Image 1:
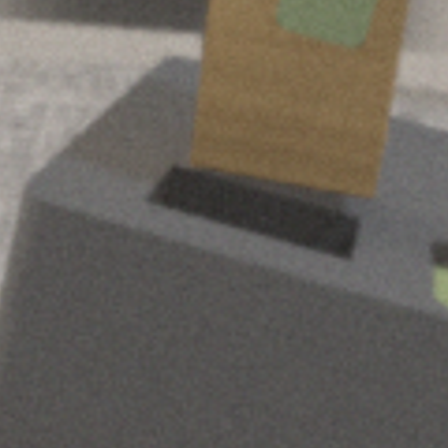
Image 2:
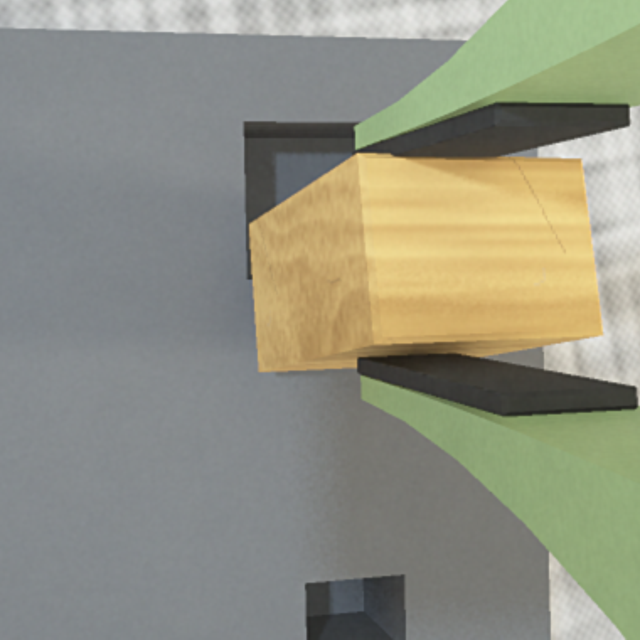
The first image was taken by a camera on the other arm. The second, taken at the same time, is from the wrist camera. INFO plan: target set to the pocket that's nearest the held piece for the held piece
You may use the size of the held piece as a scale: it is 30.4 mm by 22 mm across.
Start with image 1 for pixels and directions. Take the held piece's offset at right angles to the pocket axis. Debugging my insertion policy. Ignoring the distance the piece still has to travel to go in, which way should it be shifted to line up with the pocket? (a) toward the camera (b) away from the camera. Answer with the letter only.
a
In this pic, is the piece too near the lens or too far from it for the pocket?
Too far
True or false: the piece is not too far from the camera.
False
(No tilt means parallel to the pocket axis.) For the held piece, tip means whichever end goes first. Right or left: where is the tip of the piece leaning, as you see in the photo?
right
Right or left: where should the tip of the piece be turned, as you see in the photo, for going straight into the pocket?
left
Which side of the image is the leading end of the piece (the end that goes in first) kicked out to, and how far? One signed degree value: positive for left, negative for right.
-6°
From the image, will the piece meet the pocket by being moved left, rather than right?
Yes
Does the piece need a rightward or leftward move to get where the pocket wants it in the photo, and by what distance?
Leftward, 2.9 mm
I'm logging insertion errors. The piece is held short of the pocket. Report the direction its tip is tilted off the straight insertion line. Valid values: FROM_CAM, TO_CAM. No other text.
FROM_CAM
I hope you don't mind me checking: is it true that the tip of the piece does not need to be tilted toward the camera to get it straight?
No
